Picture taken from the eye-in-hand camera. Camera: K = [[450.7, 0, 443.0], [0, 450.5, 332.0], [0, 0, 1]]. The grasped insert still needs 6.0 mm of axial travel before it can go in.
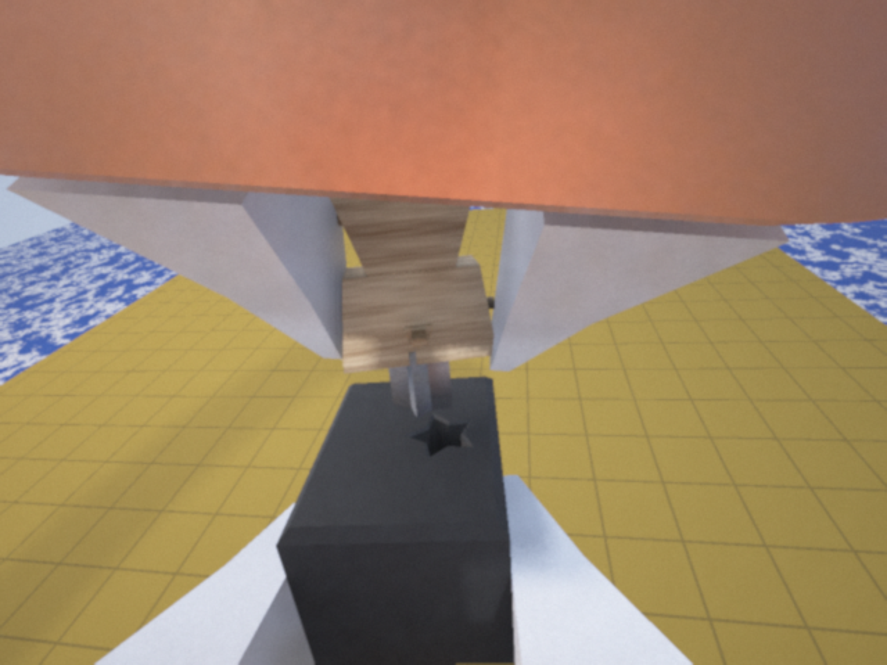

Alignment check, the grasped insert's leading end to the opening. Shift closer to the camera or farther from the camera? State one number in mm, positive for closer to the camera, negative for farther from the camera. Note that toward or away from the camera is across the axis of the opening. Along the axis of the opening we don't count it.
4
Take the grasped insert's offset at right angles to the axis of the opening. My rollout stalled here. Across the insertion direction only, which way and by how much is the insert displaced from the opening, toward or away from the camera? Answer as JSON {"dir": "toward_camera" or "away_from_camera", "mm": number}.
{"dir": "away_from_camera", "mm": 4}
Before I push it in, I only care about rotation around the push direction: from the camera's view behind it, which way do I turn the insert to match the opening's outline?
Clockwise
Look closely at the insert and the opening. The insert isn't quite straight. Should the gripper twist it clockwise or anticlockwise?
clockwise
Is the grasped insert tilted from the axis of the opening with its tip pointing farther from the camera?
no
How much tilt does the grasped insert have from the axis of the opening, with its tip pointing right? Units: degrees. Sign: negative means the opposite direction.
-0.8
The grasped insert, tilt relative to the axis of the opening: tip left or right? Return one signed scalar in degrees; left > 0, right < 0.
0.8
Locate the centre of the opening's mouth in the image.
(442, 433)
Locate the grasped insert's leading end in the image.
(425, 402)
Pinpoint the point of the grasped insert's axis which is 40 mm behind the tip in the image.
(406, 228)
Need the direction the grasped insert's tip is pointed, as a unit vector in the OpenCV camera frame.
[0.08, 0.93, 0.37]
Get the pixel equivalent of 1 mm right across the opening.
4.4
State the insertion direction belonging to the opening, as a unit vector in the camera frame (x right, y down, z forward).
[0.09, 0.91, 0.40]
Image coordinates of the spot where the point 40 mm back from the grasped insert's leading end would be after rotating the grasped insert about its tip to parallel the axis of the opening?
(403, 229)
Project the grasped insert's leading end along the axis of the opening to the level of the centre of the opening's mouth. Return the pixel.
(427, 424)
